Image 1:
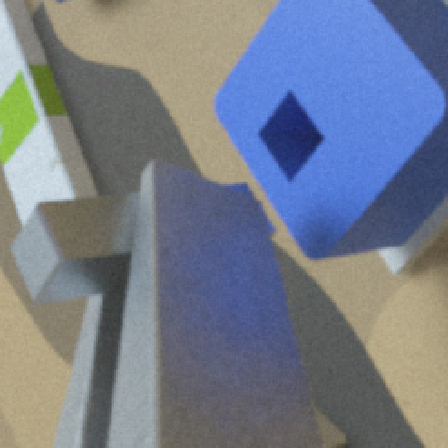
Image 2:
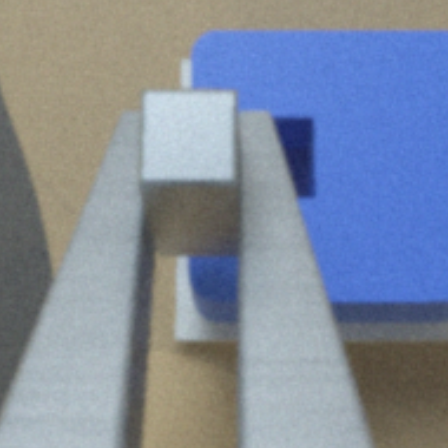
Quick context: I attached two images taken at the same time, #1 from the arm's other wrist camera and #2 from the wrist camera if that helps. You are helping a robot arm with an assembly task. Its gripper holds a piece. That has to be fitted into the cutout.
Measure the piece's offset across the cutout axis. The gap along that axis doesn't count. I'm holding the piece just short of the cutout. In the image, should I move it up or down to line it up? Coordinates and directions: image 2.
up
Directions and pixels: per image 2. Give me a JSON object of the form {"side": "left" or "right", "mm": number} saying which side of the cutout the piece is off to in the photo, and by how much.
{"side": "left", "mm": 8.8}
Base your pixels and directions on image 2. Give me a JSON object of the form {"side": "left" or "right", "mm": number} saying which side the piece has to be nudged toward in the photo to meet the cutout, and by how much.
{"side": "right", "mm": 8.8}
